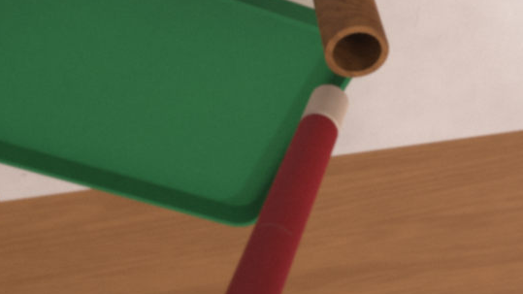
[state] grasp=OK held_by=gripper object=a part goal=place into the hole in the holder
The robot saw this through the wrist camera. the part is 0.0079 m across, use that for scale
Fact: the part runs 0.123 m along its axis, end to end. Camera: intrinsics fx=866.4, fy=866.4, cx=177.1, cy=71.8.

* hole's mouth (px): (357, 52)
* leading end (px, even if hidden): (330, 98)
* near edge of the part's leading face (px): (328, 86)
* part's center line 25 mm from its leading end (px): (303, 167)
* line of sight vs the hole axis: 37°
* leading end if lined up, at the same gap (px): (357, 55)
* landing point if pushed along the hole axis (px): (330, 95)
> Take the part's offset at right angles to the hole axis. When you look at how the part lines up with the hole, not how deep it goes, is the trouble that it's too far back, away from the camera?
Yes
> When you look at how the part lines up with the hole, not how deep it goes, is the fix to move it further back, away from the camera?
No
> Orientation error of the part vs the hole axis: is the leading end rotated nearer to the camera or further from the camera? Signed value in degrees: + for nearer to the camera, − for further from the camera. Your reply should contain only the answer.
-12
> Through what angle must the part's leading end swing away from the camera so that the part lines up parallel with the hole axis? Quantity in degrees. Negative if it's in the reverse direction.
-12
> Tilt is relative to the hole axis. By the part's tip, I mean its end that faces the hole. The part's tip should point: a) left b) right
a
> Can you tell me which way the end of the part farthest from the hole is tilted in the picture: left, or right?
Left
